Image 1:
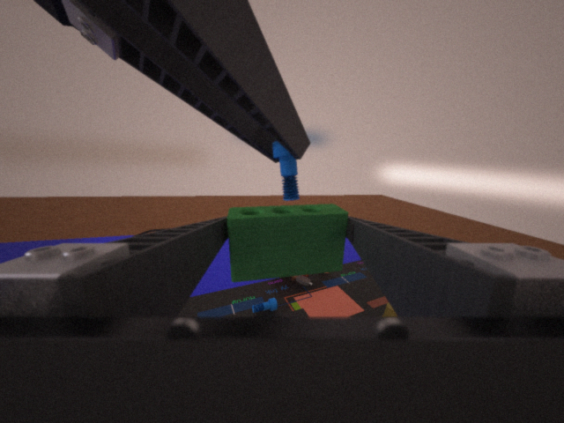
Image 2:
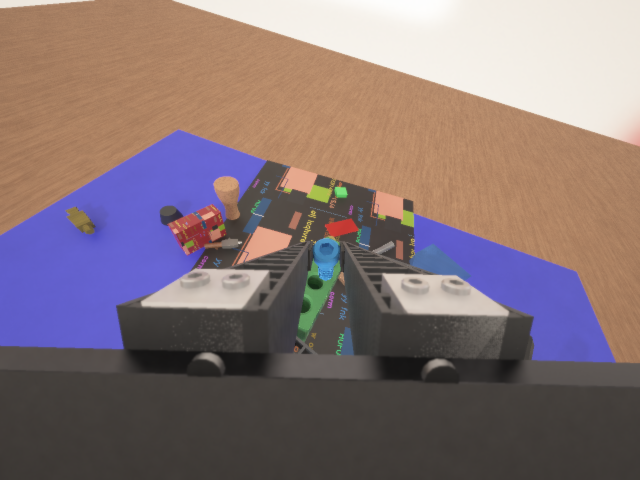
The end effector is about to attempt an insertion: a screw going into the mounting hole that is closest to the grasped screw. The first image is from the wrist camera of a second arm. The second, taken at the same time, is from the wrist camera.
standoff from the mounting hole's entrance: 8 mm
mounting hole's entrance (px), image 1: (282, 210)
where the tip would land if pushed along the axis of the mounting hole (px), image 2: (324, 278)
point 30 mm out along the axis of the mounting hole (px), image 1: (282, 159)
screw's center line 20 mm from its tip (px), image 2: (326, 259)
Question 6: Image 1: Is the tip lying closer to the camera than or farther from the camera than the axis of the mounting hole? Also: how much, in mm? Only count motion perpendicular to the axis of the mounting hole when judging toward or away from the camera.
3 mm closer
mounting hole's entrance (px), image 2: (315, 281)
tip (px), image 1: (291, 199)
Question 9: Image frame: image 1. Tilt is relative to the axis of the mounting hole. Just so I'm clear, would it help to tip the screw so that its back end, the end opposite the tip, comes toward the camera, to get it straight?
Yes
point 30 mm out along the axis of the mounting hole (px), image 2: (321, 259)
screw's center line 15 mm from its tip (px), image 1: (289, 173)
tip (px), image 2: (325, 273)
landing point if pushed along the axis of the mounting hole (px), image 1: (291, 211)
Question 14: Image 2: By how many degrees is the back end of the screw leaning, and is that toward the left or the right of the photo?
7.3°, toward the left.
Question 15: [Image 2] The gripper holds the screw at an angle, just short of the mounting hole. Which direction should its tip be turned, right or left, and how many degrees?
Left, 7.3 degrees
